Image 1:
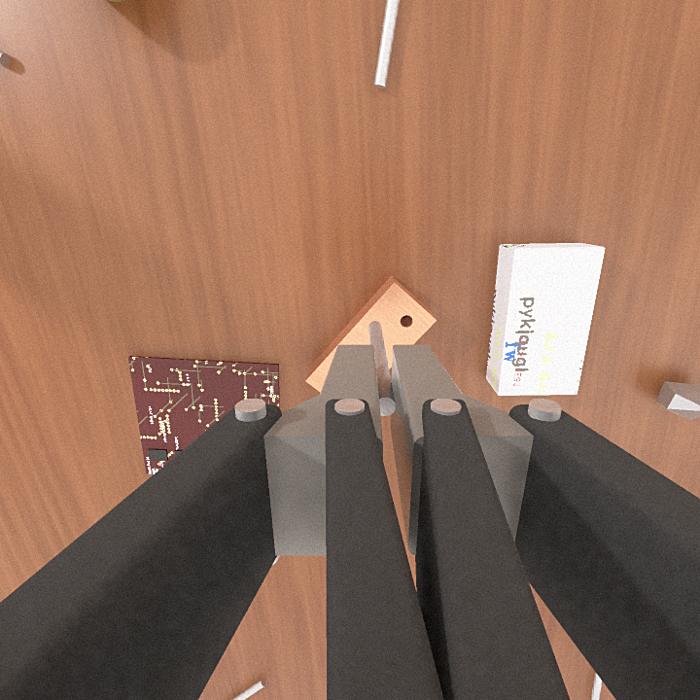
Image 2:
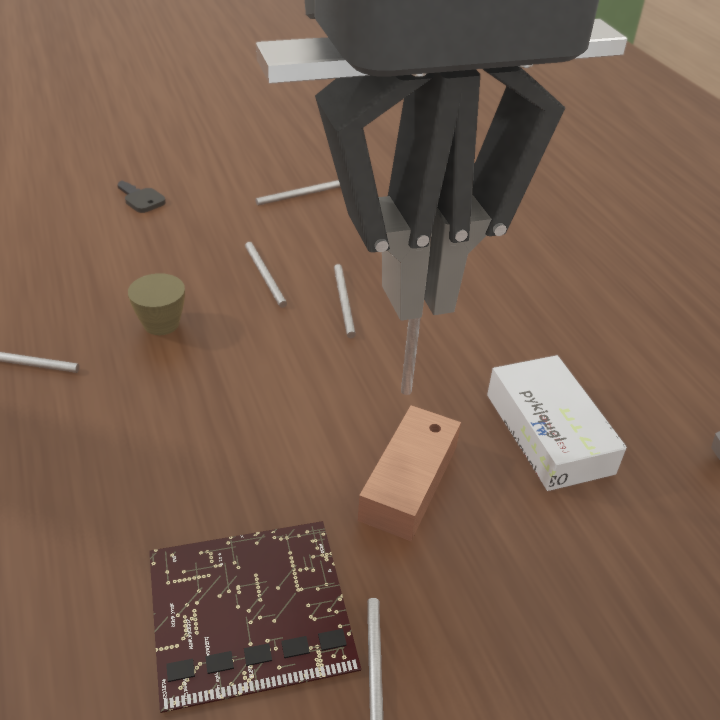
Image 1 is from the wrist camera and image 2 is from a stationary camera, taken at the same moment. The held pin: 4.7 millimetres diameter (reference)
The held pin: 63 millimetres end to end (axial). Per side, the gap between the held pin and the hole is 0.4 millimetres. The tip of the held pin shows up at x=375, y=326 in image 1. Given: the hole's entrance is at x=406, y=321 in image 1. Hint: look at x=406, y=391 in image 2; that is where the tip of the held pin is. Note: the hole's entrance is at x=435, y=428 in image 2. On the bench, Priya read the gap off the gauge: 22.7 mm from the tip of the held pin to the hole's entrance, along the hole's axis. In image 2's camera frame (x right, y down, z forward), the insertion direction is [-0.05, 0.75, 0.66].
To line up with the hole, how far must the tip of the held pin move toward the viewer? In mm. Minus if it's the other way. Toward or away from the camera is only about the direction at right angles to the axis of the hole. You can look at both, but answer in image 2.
-2.4
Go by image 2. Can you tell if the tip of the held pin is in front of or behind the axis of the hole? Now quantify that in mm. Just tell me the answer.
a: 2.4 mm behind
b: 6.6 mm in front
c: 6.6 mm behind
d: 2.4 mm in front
d
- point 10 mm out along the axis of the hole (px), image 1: x=409, y=328
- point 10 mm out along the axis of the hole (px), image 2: x=437, y=412
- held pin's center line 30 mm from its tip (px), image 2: x=412, y=338
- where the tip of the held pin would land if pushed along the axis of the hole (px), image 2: x=402, y=427
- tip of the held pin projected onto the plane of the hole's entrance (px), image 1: x=373, y=311
